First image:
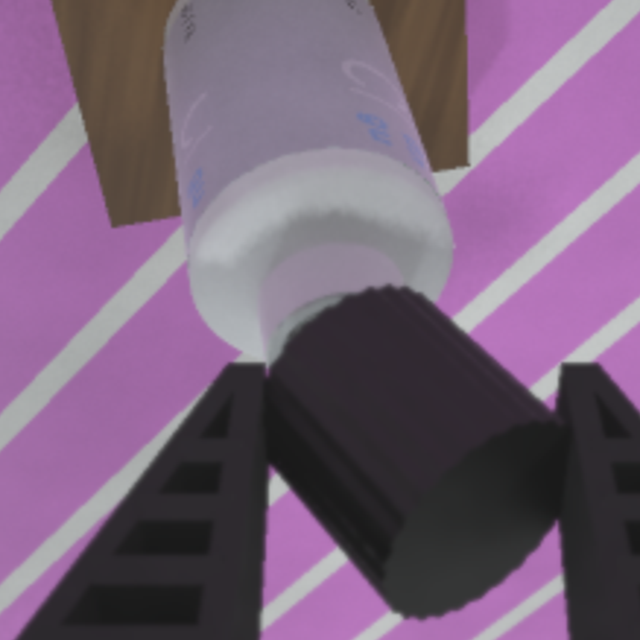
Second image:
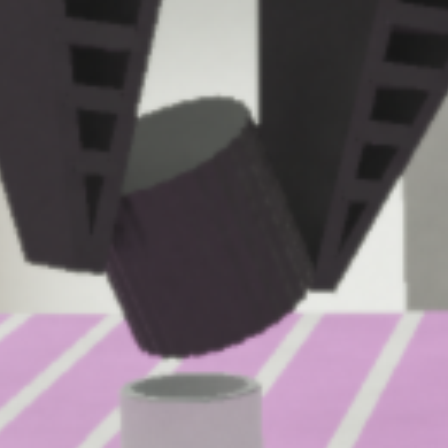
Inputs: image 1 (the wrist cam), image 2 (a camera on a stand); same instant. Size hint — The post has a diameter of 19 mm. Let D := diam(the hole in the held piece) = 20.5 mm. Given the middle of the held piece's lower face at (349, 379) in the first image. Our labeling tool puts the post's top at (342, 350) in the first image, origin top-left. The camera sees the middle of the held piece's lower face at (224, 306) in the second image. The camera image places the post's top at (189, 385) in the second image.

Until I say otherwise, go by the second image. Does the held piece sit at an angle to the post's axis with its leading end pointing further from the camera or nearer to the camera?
Further
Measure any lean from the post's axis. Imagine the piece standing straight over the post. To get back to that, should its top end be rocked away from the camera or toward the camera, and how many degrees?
Away from the camera, 16 degrees.
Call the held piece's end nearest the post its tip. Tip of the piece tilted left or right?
Right
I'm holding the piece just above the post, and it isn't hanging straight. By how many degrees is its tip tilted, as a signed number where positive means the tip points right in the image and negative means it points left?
19°
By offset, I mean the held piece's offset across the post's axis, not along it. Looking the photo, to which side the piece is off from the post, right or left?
Right
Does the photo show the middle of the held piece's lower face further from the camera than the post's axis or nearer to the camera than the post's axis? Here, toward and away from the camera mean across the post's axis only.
Nearer
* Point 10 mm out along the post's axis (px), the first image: (357, 412)
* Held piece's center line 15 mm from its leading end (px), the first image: (430, 464)
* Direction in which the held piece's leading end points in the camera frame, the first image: [-0.58, -0.50, 0.65]
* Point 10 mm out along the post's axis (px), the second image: (186, 311)
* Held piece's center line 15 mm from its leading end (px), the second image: (182, 207)
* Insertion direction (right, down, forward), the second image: [0.04, 0.98, 0.22]
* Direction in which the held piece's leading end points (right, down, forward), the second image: [0.37, 0.82, 0.44]
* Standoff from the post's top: 0.0116 m
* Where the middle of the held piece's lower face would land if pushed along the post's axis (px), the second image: (228, 393)
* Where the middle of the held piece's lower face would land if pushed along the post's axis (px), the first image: (332, 307)
